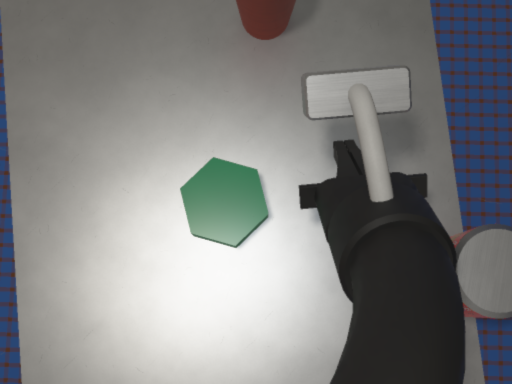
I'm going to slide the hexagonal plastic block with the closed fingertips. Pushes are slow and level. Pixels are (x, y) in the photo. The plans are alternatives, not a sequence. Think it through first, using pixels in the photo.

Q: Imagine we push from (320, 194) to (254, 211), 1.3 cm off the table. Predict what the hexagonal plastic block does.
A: Center of mass: (224, 203)
Looking along the push, its line passes 1.2 cm left of the center of mass.
Pushing on the left turns it clockwise.
Answer: It slides, and turns clockwise by about 15° (seen from above).

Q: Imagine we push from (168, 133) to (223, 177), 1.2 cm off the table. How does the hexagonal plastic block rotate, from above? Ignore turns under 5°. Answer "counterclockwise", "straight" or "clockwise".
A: Center of mass: (224, 203)
Looking along the push, its line passes 1.6 cm left of the center of mass.
Pushing on the left turns it clockwise.
Answer: clockwise
